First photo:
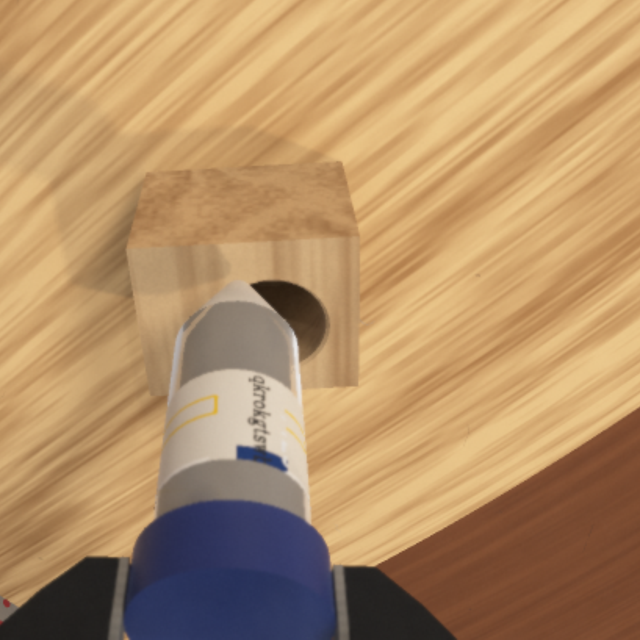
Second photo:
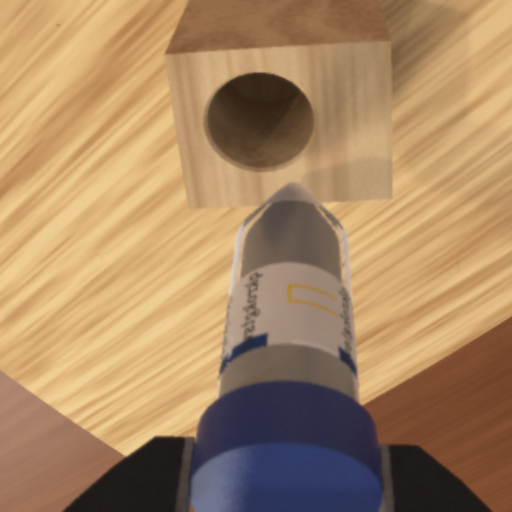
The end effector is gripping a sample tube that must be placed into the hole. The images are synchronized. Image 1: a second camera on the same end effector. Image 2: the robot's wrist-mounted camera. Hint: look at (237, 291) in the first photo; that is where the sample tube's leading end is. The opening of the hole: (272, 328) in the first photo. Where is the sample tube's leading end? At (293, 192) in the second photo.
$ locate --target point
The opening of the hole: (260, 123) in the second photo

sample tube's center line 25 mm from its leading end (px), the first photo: (236, 358)
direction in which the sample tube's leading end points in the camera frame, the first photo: [0.01, -0.47, 0.89]
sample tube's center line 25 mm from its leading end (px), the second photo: (291, 252)
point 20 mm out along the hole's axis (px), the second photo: (255, 163)
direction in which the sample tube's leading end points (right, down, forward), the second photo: [0.01, -0.47, 0.89]
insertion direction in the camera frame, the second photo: [0.01, -0.47, 0.89]
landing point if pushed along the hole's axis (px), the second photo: (293, 176)
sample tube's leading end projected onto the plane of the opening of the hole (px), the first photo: (238, 274)
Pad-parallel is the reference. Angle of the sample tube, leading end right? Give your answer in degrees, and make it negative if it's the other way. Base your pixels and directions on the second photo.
0
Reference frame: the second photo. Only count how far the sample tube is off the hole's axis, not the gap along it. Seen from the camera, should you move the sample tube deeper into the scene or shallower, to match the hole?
Shallower
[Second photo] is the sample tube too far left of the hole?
no
